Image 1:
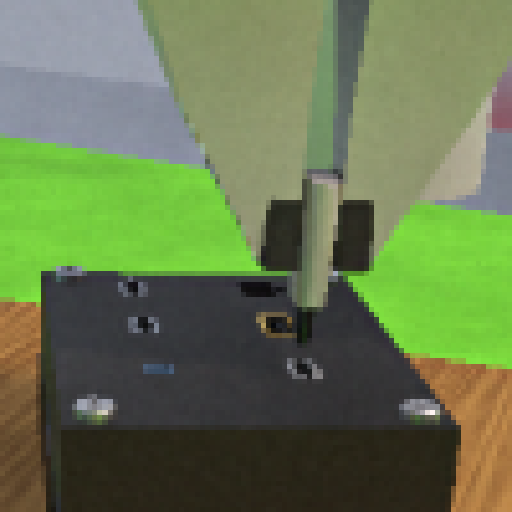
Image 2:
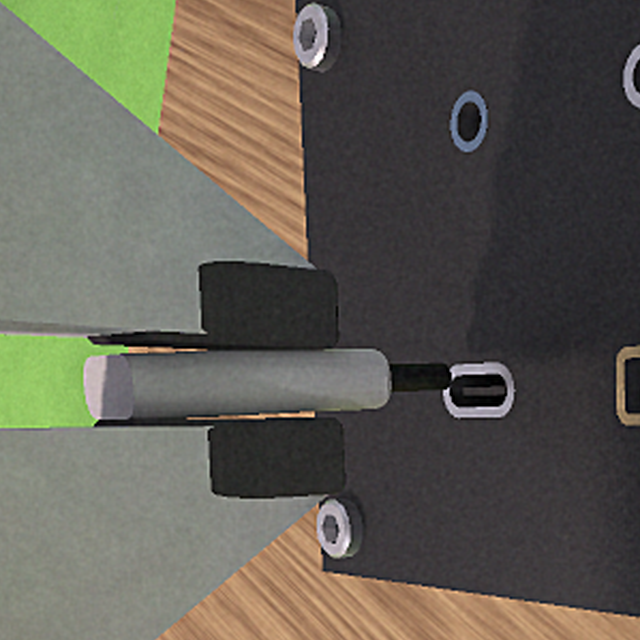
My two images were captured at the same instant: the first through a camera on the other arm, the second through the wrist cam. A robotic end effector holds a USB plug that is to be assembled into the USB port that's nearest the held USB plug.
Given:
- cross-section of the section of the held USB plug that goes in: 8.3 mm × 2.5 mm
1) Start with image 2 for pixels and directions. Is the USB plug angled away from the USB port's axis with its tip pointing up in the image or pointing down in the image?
Up
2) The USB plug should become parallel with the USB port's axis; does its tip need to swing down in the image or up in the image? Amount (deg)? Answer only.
Down, 3°
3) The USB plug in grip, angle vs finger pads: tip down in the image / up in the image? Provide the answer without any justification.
Up
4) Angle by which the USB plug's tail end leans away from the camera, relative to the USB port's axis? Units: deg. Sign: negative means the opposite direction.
4
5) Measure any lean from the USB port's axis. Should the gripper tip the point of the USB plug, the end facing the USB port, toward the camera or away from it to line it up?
Away from it
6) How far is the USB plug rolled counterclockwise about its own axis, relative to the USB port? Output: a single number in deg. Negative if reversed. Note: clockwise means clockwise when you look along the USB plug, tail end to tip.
0
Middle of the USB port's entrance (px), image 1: x=303, y=369
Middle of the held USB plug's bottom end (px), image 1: x=299, y=338
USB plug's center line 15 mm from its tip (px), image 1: x=312, y=254
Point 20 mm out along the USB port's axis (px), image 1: x=313, y=256
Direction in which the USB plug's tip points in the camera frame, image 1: [-0.09, 0.85, 0.51]
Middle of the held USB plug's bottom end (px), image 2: x=428, y=377
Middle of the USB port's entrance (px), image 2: x=478, y=390
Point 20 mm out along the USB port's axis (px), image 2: x=288, y=388
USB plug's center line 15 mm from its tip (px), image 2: x=274, y=382
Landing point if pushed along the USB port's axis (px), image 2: x=477, y=378
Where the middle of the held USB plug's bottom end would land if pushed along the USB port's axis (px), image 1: x=297, y=369
